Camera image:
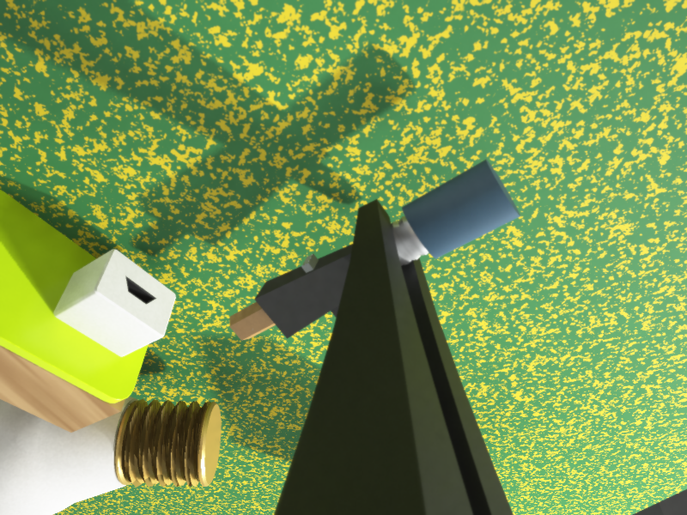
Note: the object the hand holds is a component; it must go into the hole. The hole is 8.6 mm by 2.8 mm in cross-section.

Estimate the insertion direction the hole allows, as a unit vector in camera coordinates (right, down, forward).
[-0.83, 0.40, 0.39]
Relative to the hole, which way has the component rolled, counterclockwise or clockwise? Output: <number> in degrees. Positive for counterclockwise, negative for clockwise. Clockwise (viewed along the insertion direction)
-19.8
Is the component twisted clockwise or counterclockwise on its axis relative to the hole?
clockwise
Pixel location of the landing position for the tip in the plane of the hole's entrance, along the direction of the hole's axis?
[210, 342]
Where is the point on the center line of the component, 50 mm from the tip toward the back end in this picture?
[395, 245]
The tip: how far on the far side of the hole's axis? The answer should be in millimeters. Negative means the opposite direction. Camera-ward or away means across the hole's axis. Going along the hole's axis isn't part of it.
14.9
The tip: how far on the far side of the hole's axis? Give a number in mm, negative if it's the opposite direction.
14.9
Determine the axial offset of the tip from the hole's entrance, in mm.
9.5 mm
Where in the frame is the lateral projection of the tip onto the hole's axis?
[166, 277]
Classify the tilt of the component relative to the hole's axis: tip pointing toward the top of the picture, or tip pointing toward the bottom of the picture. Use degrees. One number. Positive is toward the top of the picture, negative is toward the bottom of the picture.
-3.1
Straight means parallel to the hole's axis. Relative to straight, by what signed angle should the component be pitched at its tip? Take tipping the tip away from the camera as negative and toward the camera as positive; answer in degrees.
+2.4°
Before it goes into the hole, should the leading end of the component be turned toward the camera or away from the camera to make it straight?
toward
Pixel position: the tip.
[237, 330]
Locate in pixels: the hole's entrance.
[139, 292]
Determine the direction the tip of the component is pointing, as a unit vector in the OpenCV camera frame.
[-0.79, 0.44, 0.43]
